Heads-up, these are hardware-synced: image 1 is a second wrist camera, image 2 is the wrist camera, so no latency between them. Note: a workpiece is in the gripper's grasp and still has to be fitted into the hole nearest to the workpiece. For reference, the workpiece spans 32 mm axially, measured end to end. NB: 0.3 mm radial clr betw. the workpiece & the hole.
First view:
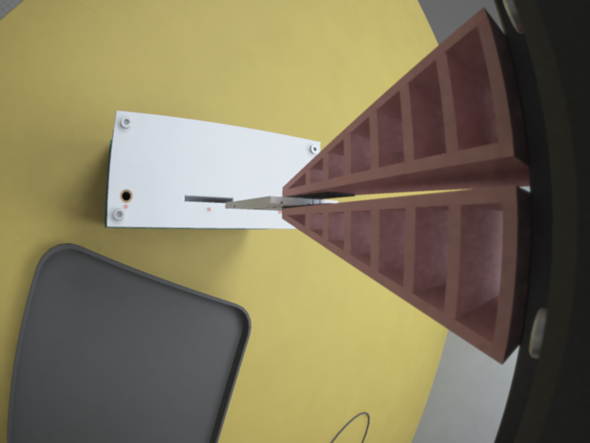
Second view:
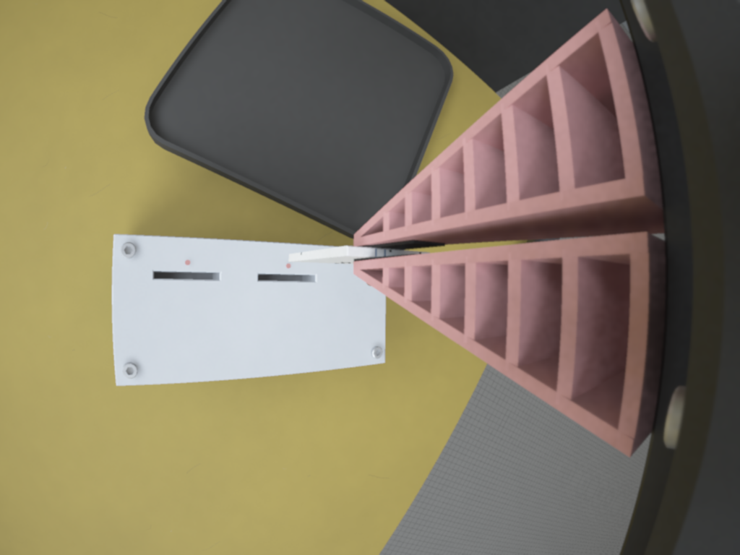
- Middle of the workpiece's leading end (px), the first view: (255, 207)
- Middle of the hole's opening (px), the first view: (209, 199)
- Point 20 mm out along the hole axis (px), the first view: (224, 197)
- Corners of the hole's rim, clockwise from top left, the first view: (184, 195), (232, 198), (232, 203), (184, 201)
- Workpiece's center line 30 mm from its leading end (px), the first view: (303, 202)
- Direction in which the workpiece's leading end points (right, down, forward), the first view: [-0.57, 0.00, 0.82]
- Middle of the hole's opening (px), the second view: (288, 277)
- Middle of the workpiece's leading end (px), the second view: (325, 259)
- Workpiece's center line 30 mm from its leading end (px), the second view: (387, 254)
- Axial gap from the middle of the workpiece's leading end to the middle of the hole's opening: 39.5 mm
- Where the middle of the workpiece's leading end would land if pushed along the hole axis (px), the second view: (276, 265)
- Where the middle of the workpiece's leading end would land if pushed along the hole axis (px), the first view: (218, 210)
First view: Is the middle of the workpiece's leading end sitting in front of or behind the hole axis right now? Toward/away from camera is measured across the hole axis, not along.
Behind
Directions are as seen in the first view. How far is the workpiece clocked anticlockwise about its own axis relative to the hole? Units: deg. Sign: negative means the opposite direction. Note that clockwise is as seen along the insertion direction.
0
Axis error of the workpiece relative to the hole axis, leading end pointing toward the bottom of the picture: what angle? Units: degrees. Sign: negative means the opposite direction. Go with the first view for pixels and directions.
0
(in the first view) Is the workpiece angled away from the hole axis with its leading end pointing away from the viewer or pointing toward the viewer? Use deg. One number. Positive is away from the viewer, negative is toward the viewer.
-1
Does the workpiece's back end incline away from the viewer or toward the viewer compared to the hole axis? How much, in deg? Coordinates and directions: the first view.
Away, 1 degree
